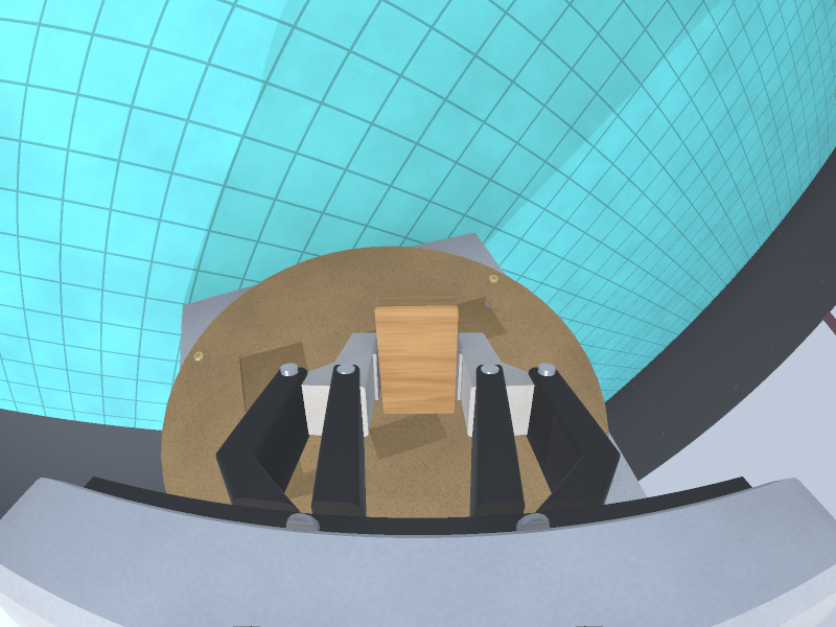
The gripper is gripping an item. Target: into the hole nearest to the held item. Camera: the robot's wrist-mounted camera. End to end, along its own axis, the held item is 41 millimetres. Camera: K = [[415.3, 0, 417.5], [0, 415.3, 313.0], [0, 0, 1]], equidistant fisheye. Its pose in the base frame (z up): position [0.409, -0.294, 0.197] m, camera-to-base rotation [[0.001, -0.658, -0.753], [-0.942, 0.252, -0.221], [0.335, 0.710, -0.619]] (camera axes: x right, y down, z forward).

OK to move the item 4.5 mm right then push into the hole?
Not yet. That move goes the wrong way. Swing the item's rear end 19 degrees towards the camera, pivoting on its tip. Twist it 20 degrees counterclockwise, as seen from its rear end. Shift the item 4.5 mm left. Then guide it straight in.
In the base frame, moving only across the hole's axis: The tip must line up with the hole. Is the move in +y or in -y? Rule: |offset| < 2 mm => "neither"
+y
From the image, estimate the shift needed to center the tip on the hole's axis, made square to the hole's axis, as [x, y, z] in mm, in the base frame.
[0.0, 4.1, -2.1]
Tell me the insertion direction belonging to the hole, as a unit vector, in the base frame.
[-1.00, 0.00, 0.00]
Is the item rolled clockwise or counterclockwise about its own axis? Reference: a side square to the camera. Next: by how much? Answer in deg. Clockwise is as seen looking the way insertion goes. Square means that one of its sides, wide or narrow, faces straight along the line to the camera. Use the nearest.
1 degree clockwise
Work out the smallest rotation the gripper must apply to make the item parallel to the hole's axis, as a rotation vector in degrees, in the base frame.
[0, -19, 5]
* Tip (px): (419, 405)
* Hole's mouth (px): (407, 433)
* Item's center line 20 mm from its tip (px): (417, 358)
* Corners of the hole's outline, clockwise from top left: (367, 427), (434, 407), (447, 437), (378, 459)
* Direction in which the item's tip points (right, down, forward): [0.02, 0.87, 0.49]
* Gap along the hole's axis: 24.4 mm
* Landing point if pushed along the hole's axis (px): (418, 434)
